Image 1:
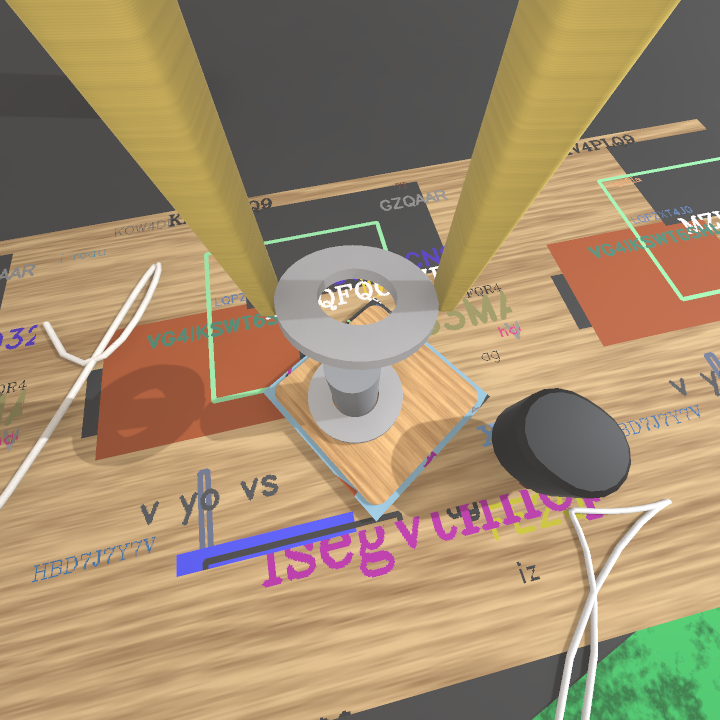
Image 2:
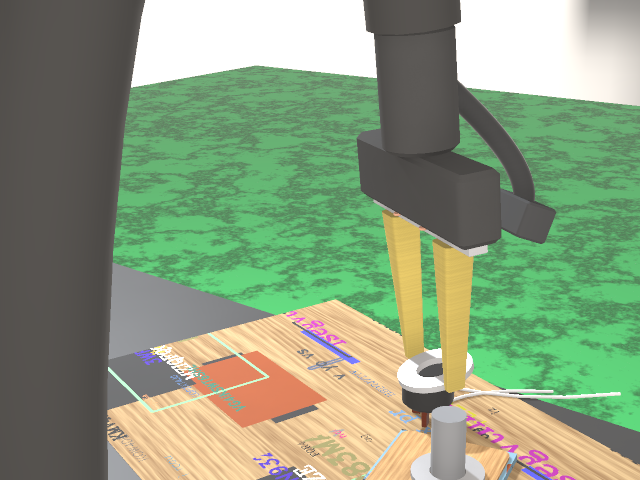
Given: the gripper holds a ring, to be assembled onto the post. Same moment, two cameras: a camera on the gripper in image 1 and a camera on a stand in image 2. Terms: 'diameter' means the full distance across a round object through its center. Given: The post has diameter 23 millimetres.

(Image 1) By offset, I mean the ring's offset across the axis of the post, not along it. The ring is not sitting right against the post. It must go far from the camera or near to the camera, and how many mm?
Near to the camera, by 8.6 mm.
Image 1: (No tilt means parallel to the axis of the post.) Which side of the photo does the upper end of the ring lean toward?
The right.
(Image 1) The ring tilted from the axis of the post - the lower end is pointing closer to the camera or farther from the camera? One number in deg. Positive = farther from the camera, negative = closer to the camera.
-13
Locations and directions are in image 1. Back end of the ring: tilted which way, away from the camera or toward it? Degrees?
Away from the camera, 13°
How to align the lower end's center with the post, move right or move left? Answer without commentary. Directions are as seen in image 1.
left
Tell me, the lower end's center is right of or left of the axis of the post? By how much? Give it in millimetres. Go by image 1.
right, 3.2 mm
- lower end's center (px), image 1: (356,304)
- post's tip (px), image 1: (352,365)
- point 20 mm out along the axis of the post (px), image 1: (349,344)
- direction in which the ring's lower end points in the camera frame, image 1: [-0.05, 0.58, 0.82]
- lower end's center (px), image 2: (436,372)
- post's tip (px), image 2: (449,414)
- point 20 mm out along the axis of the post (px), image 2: (449,386)
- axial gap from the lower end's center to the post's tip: 30.6 mm
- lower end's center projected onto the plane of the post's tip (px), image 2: (435,415)
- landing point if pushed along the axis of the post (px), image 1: (358,344)
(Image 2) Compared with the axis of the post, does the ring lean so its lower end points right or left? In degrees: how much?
right, 14°
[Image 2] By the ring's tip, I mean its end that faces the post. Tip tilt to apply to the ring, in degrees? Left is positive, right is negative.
+14°
